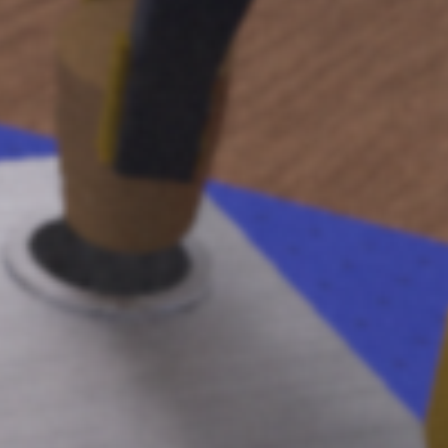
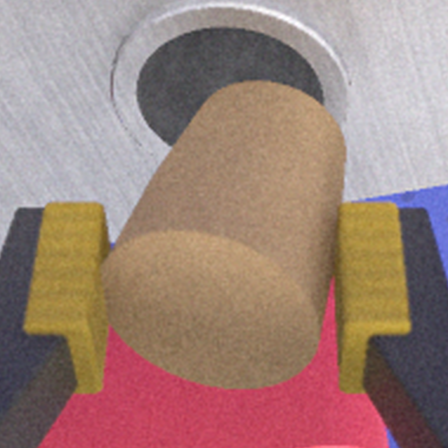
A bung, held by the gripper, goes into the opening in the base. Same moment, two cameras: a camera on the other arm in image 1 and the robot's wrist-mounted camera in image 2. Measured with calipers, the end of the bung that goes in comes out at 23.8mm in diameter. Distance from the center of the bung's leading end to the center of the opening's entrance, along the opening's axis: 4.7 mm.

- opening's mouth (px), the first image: (109, 253)
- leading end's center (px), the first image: (129, 208)
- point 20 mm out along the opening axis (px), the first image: (128, 132)
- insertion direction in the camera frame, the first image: [-0.12, 0.87, 0.48]
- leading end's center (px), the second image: (269, 143)
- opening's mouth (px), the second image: (229, 100)
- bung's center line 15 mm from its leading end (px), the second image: (240, 223)
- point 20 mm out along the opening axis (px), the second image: (216, 216)
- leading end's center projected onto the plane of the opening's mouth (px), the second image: (271, 118)
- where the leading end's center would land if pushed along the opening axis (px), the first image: (125, 236)
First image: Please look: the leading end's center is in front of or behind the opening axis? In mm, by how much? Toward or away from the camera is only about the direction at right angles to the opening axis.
5.9 mm behind
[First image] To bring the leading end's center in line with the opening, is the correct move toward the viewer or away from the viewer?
toward
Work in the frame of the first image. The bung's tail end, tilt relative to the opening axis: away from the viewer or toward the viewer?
toward
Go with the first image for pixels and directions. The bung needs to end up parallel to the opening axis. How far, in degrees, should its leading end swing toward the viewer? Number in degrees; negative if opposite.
11
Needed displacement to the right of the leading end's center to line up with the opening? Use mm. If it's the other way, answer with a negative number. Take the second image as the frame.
-5.7
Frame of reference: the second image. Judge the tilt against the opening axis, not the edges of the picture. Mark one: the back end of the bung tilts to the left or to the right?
left
